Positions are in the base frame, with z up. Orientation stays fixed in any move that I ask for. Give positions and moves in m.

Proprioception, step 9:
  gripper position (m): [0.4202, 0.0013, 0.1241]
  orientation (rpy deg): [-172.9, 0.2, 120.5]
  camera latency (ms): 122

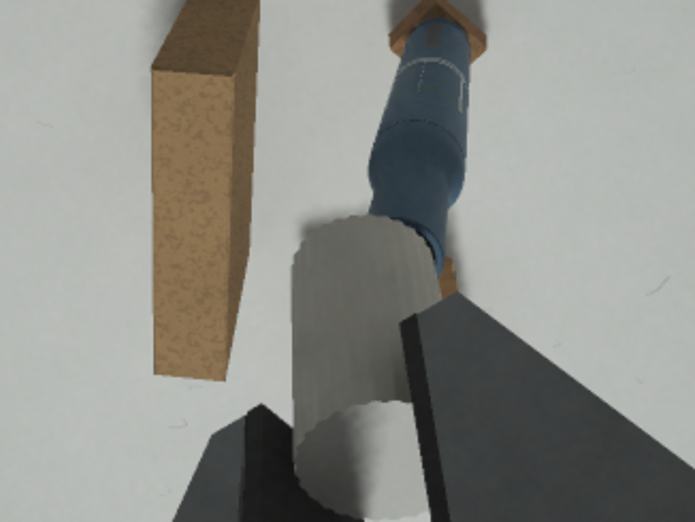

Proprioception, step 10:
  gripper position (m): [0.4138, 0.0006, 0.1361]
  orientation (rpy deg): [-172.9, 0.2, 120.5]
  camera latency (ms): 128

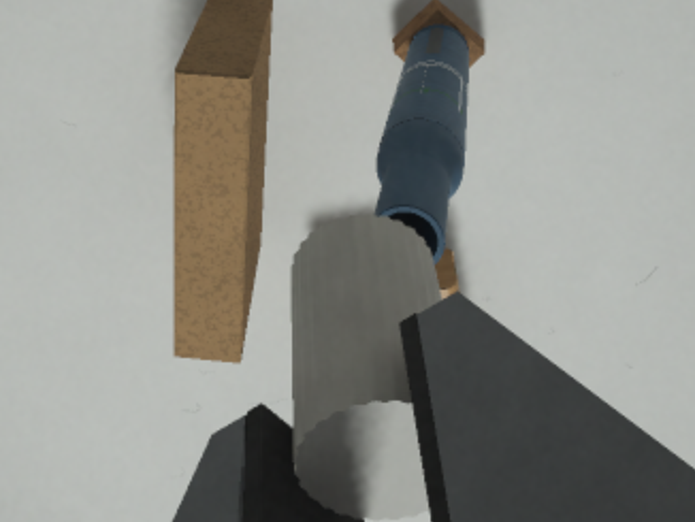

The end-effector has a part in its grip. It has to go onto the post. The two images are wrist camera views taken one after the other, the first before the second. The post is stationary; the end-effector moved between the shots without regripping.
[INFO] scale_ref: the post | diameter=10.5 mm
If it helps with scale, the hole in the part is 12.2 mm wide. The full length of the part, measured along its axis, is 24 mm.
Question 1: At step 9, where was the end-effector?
[0.4202, 0.0013, 0.1241]
